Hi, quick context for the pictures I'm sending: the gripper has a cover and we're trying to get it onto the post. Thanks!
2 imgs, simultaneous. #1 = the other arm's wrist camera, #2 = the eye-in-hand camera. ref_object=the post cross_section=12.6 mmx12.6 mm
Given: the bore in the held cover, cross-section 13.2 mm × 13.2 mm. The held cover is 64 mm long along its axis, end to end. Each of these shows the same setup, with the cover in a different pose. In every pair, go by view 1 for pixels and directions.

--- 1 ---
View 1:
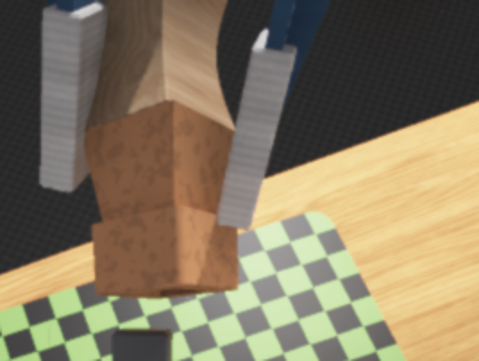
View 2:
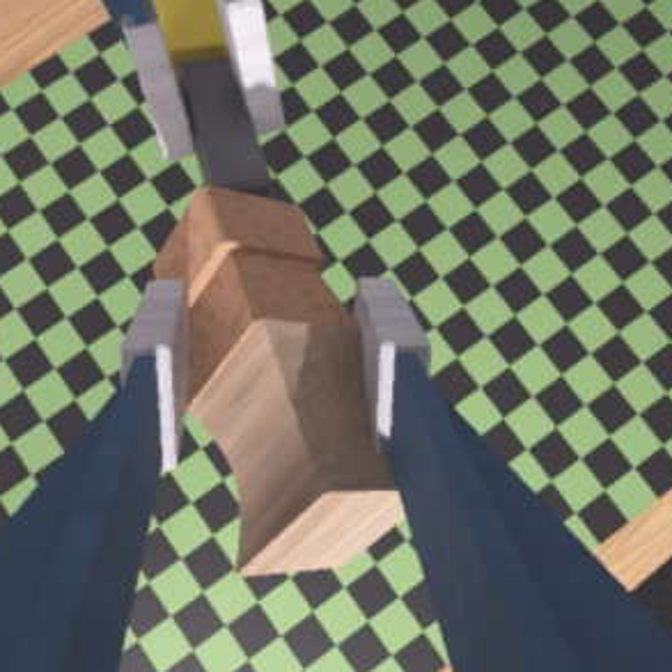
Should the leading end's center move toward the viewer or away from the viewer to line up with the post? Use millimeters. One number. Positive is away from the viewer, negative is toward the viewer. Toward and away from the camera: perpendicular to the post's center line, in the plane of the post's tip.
+0.7
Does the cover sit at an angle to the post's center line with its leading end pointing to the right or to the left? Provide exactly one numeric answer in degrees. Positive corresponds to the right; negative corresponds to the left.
+4
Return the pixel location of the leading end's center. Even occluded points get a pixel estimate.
(167, 292)
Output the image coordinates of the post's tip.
(143, 329)

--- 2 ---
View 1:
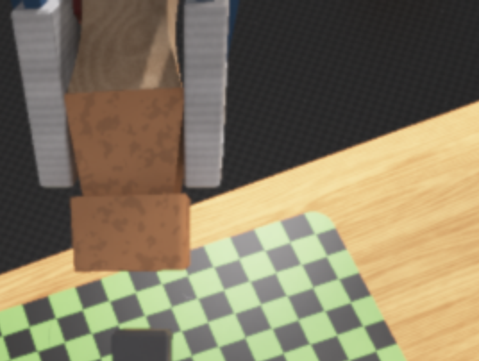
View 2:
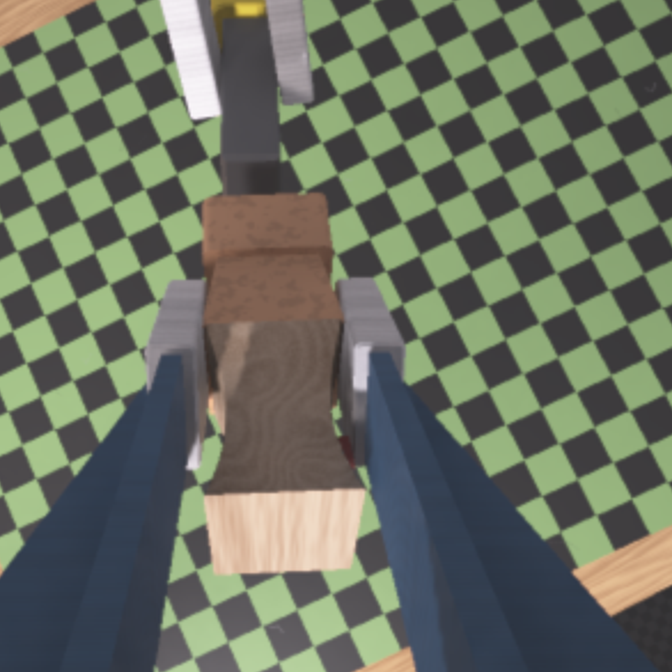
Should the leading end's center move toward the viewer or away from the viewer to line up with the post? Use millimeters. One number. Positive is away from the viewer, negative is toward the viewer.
-3.9
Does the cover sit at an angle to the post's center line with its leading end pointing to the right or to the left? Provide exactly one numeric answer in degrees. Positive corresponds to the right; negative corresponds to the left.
+2
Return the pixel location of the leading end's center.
(135, 269)
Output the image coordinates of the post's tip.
(143, 329)

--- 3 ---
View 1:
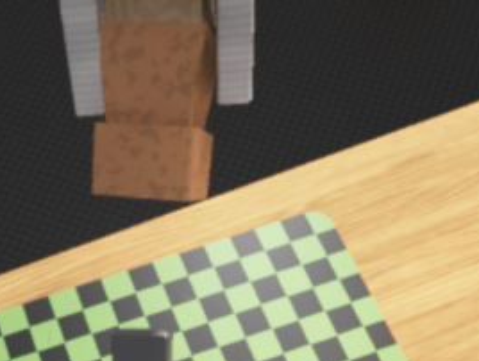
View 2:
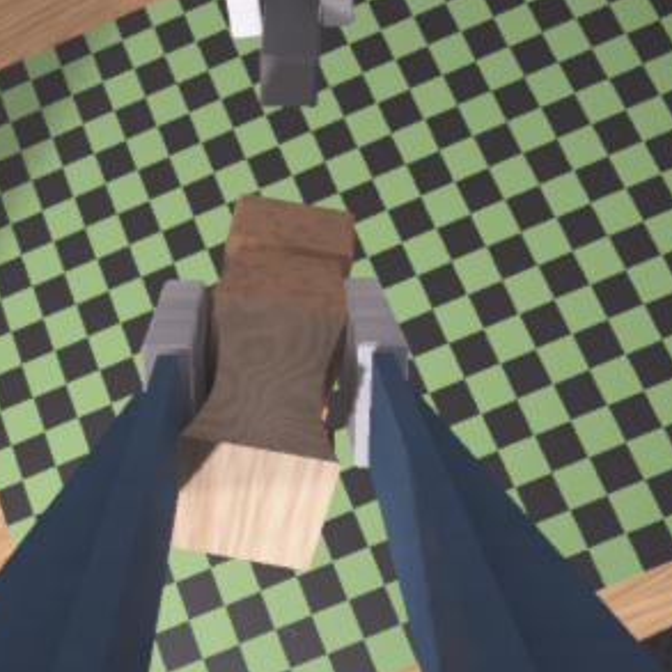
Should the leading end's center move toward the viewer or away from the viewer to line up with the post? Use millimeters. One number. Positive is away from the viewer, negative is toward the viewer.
-18.7
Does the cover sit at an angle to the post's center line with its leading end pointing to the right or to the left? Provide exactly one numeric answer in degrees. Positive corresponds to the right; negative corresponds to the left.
-3
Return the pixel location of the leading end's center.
(151, 197)
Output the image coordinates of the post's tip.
(143, 329)

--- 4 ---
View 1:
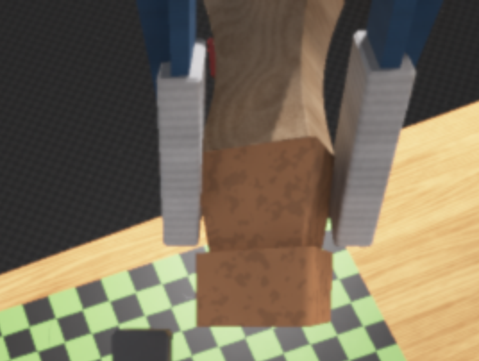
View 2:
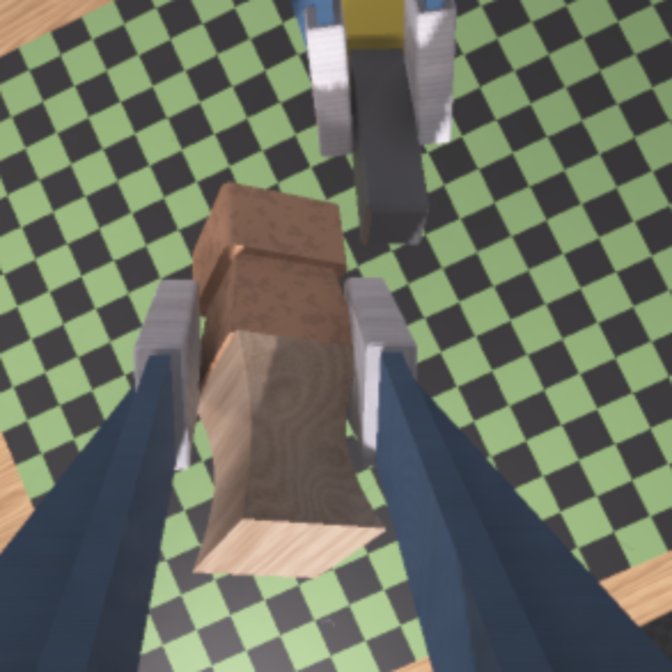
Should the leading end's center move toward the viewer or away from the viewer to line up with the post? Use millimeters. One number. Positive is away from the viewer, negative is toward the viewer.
+2.7
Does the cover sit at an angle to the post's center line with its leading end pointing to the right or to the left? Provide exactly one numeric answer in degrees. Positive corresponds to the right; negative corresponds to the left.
+2
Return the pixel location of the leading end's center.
(265, 324)
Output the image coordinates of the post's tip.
(143, 329)

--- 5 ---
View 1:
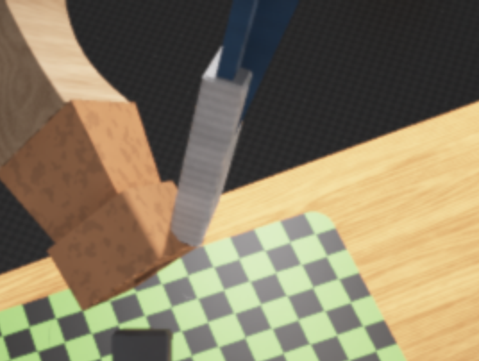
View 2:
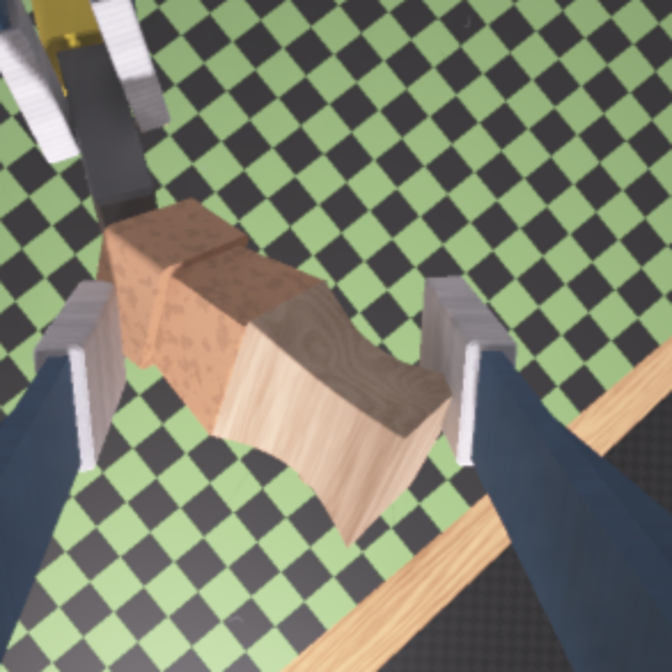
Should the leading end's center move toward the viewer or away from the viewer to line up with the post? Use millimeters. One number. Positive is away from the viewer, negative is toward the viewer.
-0.2
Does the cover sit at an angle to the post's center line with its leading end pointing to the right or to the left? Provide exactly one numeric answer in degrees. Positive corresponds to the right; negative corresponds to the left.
+31
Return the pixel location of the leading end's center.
(144, 276)
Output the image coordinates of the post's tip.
(143, 329)

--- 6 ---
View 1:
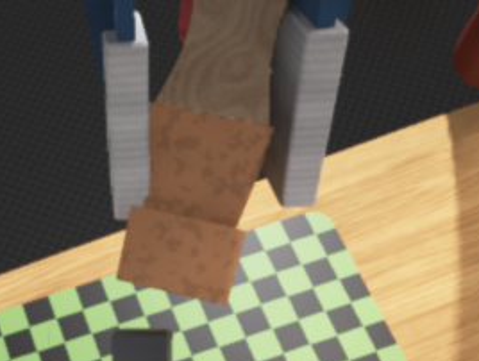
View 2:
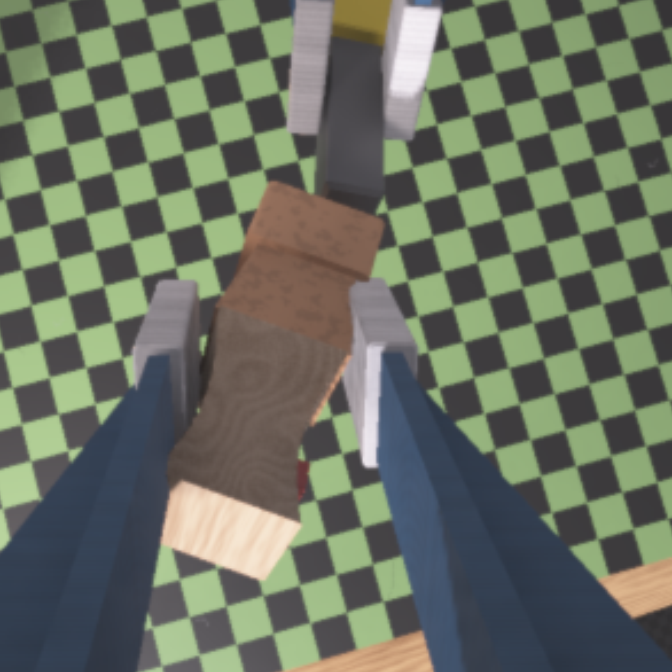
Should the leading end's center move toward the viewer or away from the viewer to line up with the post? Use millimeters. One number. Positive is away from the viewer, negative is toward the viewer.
-0.5
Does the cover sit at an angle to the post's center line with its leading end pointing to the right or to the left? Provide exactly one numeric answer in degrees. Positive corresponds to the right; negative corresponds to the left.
-12
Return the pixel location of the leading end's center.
(175, 291)
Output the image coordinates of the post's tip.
(143, 329)
